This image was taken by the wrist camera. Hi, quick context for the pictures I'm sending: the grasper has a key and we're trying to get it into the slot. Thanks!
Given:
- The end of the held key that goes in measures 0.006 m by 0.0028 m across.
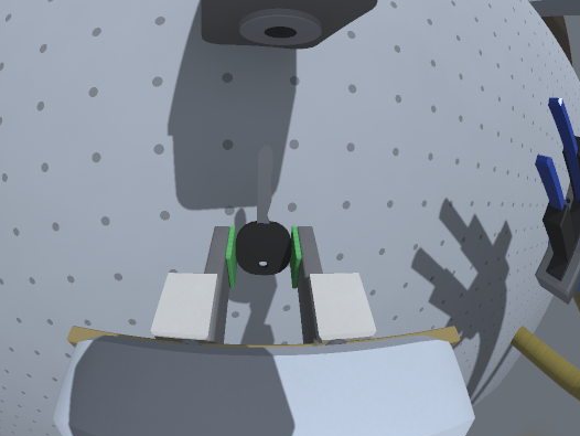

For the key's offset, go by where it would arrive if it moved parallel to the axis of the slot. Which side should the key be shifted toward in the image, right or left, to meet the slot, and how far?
Right, 5 mm
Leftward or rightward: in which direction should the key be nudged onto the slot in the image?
Rightward
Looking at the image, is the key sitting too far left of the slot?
Yes
